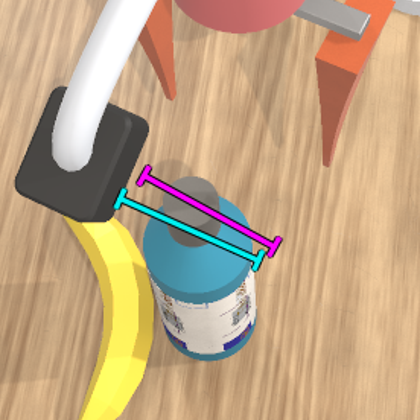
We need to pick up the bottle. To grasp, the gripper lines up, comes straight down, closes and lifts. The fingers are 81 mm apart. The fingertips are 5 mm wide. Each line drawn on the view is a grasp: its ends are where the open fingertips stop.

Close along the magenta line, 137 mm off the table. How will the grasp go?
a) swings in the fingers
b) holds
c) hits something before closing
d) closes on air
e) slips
e
